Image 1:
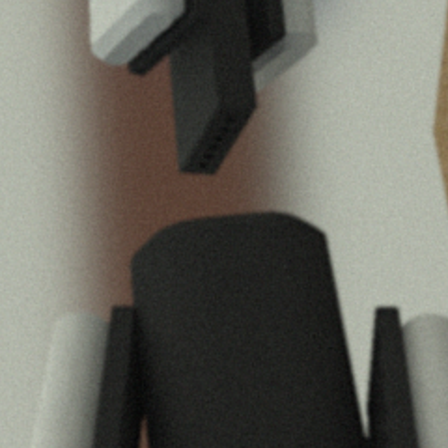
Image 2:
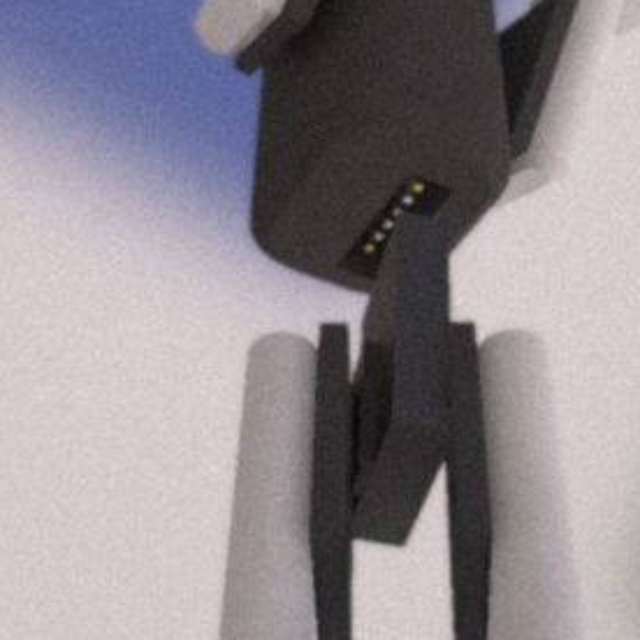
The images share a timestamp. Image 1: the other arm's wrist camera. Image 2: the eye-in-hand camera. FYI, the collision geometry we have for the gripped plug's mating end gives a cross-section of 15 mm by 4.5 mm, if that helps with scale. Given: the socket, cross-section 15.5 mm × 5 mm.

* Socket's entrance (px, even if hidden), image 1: x=202, y=267
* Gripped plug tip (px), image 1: x=216, y=143
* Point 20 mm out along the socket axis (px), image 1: x=181, y=114
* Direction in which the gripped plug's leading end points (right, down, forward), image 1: [0.09, 0.87, -0.48]
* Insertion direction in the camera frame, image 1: [0.13, 0.87, -0.48]
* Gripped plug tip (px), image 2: x=403, y=270
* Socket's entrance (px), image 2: x=393, y=229
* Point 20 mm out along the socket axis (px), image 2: x=396, y=396
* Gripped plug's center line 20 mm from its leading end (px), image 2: x=399, y=459
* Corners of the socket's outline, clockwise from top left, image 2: x=410, y=172, x=455, y=189, x=378, y=282, x=335, y=267
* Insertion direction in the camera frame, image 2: [0.02, -0.68, 0.73]
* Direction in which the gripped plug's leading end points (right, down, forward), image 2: [0.06, -0.67, 0.74]
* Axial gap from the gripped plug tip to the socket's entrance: 12 mm
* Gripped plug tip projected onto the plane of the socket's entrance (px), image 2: x=401, y=177
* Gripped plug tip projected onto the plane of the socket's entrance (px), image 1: x=231, y=238
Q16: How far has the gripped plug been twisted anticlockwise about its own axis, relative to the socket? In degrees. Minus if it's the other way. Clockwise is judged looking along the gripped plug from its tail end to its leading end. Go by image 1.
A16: 16
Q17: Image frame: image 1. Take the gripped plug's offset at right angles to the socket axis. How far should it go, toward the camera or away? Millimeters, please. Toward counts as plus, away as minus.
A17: -7 mm
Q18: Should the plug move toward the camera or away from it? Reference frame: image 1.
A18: away
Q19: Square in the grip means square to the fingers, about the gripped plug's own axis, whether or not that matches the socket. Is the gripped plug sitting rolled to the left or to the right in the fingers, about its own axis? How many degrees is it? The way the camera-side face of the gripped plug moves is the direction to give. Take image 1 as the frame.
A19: Left, 14 degrees
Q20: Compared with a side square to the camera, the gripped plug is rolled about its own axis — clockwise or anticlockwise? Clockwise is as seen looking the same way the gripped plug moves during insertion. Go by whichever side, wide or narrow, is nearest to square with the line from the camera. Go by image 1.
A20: Anticlockwise
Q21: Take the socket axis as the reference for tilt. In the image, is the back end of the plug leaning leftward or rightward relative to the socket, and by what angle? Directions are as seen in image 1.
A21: Rightward, 2°
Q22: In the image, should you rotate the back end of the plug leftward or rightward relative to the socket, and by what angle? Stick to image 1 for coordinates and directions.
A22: Leftward, 2°
